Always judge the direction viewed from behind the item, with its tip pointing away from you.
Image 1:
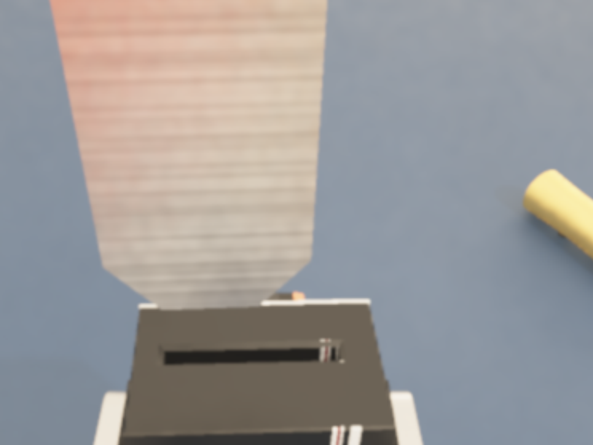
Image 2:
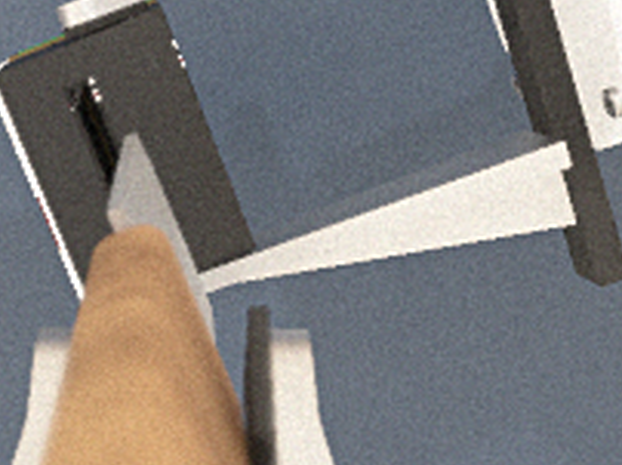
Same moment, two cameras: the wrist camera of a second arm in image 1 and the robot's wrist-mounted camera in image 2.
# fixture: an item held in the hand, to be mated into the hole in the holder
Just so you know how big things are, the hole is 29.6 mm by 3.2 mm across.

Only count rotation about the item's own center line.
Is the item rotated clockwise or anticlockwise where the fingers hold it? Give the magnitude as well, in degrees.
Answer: Anticlockwise, 23 deg
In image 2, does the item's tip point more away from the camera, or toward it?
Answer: Away
